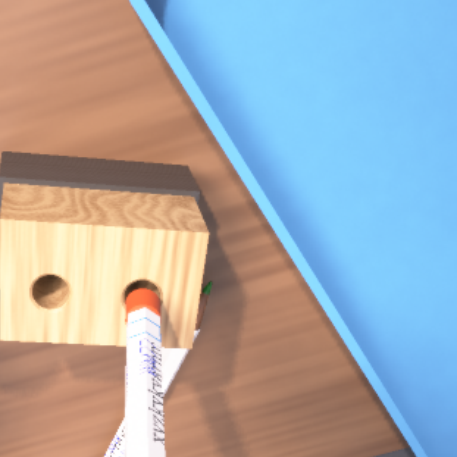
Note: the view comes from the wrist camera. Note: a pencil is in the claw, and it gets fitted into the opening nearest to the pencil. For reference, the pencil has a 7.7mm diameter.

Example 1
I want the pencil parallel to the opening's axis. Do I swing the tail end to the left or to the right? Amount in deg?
right, 6°
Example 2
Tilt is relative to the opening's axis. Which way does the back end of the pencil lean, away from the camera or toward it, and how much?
Away from the camera, 4 degrees.
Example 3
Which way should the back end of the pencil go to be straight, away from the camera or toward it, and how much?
Toward the camera, 4 degrees.
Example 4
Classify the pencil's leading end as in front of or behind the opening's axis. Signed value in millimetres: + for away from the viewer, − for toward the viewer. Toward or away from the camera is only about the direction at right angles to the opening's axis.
0
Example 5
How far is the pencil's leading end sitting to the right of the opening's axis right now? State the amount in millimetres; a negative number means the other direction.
0
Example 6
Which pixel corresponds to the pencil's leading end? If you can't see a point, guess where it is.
[142, 301]
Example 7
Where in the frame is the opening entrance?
[142, 298]
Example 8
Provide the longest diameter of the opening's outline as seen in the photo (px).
37 px
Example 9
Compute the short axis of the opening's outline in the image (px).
34 px
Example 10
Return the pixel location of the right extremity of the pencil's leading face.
[155, 299]
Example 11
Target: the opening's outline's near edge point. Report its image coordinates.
[138, 281]
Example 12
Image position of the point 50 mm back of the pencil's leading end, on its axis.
[144, 449]
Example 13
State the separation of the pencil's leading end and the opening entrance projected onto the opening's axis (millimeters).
2 mm
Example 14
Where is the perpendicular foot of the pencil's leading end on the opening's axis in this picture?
[143, 301]
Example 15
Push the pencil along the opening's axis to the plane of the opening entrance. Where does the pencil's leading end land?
[142, 298]
